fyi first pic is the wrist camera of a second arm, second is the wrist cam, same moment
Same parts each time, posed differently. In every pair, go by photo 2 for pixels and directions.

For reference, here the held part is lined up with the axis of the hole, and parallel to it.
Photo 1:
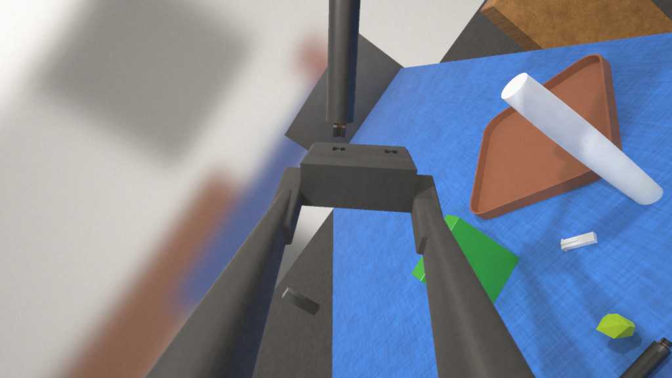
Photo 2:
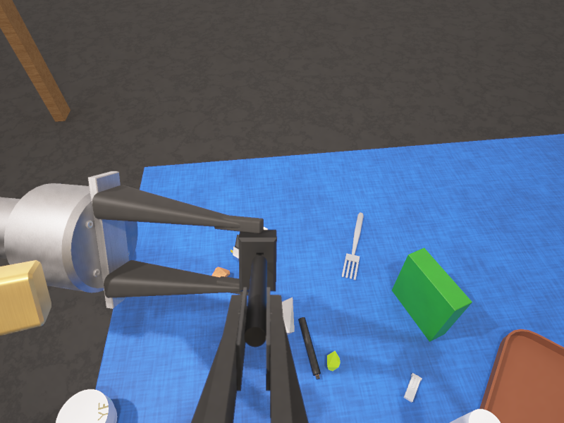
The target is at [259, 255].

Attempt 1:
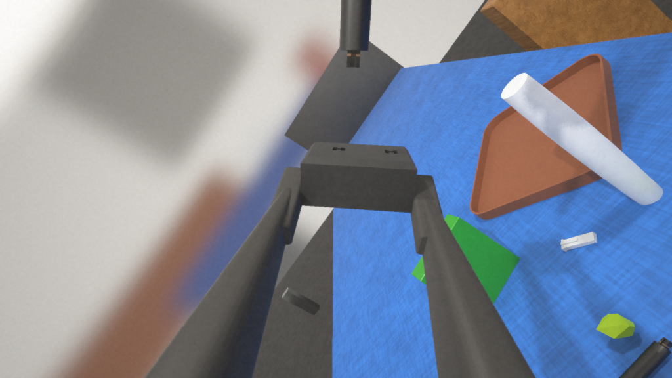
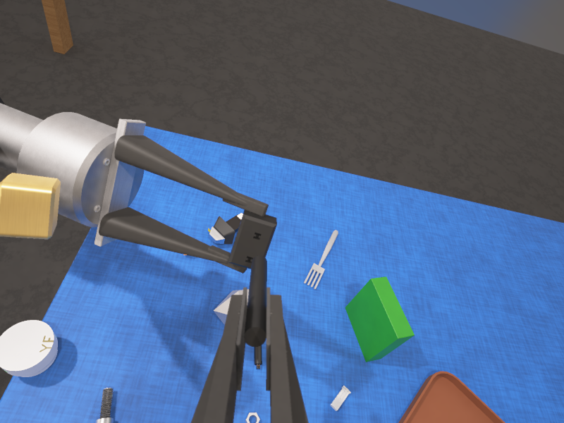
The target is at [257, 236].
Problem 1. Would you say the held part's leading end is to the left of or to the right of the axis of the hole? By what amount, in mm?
right, 3 mm
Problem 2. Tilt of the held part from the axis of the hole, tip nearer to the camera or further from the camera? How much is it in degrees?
0 deg
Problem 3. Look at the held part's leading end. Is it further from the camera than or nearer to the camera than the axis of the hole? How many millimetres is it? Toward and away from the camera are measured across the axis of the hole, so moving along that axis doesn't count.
further, 4 mm
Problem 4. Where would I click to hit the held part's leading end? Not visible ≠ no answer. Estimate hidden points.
[259, 259]
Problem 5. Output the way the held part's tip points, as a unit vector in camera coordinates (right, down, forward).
[-0.02, -0.29, 0.96]
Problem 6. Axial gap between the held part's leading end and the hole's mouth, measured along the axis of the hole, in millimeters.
26 mm

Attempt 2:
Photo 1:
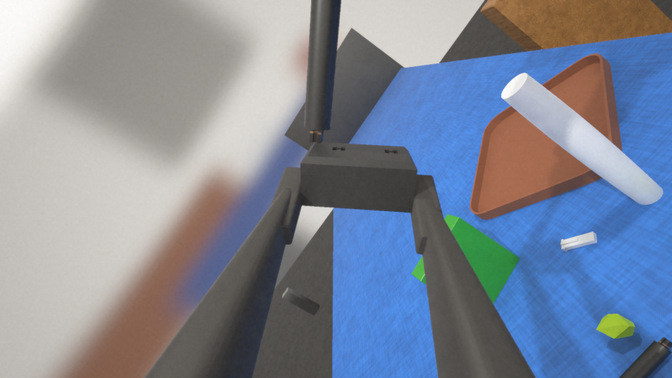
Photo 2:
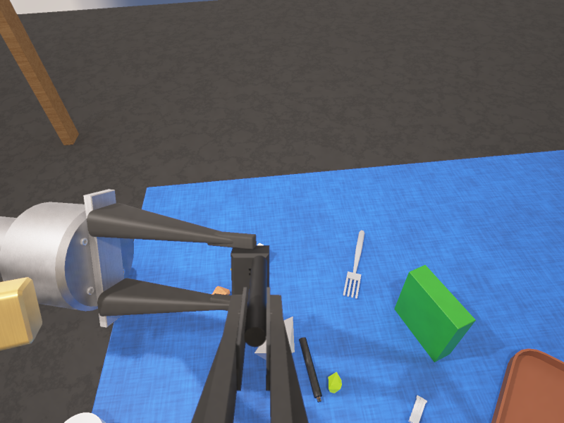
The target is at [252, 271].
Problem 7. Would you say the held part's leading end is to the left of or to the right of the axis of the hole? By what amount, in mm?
right, 3 mm
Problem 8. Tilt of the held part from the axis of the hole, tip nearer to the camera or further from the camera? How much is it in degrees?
nearer, 3 deg
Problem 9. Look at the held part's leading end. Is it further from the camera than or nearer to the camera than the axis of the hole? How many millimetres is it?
nearer, 9 mm
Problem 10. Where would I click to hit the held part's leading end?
[259, 259]
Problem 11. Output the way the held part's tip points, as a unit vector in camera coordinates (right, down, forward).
[-0.02, -0.29, 0.96]
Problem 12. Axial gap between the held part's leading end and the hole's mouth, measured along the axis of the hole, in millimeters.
1 mm

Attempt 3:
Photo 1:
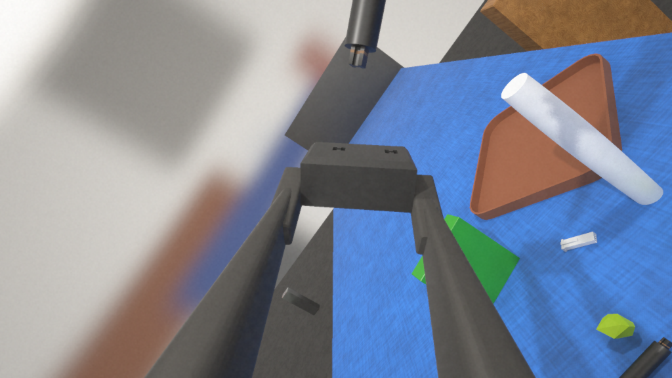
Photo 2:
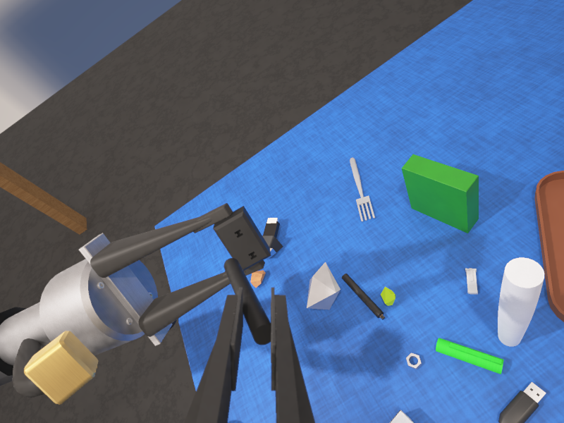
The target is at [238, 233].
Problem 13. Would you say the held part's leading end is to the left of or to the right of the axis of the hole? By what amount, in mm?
left, 3 mm
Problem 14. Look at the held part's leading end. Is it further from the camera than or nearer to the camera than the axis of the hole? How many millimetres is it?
further, 8 mm
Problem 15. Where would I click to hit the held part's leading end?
[229, 261]
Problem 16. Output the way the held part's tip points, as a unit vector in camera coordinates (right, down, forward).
[-0.31, -0.26, 0.91]
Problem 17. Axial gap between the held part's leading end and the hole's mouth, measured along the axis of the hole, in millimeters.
26 mm
